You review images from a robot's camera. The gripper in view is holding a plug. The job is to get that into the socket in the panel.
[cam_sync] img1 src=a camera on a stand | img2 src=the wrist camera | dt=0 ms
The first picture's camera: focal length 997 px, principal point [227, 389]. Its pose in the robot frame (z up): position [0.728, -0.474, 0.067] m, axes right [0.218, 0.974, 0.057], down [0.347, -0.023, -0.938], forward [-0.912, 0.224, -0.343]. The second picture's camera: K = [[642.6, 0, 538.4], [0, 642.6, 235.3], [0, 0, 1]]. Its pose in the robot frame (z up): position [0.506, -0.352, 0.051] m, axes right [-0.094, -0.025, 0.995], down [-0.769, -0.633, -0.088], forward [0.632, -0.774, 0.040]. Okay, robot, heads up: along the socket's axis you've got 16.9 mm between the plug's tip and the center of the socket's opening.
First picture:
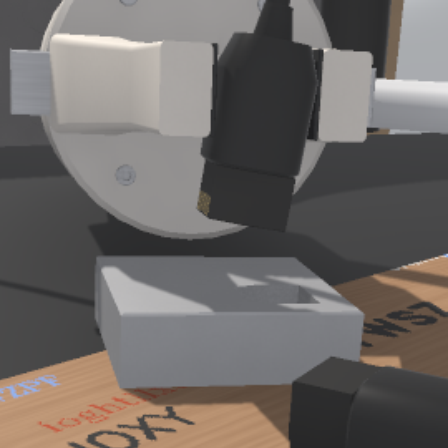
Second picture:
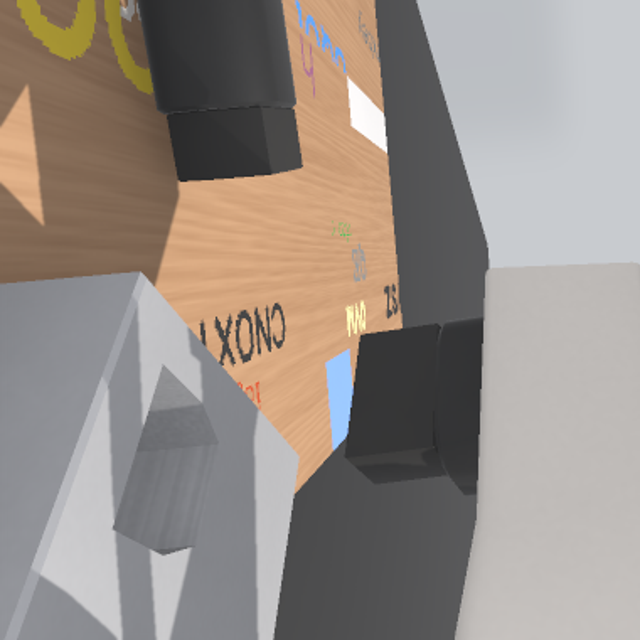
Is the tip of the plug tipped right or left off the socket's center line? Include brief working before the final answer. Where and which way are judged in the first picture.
Tip at [238, 219]
30 mm back along its center line: [268, 58]
If it were straight, that would be at [248, 56]
The difference has a component of 20.3 px right
At about 5.45 px/mm, that's 20.3 / 5.45 = 3.7 mm
Its rear end leans asin(3.7 / 30) = 7° that way, so its tip points left
=> Left
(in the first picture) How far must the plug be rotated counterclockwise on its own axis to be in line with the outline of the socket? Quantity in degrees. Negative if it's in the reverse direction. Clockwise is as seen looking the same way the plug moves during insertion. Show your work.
Across its tip, its midline runs from [201, 213] to [274, 225]
Matched to the socket, that would run from [201, 213] to [274, 225]
So it's rolled about 0°
=> 0
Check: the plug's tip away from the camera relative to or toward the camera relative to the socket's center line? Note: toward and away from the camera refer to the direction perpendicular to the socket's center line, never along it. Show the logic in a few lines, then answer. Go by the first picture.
The first picture: tip at [238, 219], socket at [274, 293]
The second picture: tip at [374, 418], socket at [177, 468]
Let g be the gap along the axis, d the offset away from the first picture's camera, and s the offset to the right in the first picture
s ≈ -8.3 mm
In the first picture it looks 13.7 mm out along the axis: 0.97 g + 0.25 d + 0.01 s = 13.7
In the second picture it looks -3.6 mm across the axis (down is positive): 0.79 d - 0.61 s = -3.6
Solving: g = 17.0 mm, d = -11.0 mm
=> Toward
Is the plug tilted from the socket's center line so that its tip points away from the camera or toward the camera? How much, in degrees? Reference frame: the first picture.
Toward, 4°
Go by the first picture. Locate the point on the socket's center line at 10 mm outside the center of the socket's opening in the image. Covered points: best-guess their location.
[278, 246]
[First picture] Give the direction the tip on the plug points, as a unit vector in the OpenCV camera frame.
[-0.18, 0.94, 0.28]
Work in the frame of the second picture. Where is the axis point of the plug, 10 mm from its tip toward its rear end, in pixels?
[453, 407]
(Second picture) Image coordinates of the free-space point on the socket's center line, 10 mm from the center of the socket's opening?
[276, 458]
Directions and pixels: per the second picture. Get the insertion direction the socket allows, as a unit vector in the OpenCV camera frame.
[-1.00, 0.09, -0.04]
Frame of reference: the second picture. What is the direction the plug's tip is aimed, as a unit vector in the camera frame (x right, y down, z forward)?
[-0.98, 0.15, 0.08]
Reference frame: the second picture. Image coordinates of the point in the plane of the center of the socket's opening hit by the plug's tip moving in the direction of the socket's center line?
[235, 431]
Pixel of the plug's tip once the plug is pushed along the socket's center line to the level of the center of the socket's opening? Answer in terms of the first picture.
[233, 304]
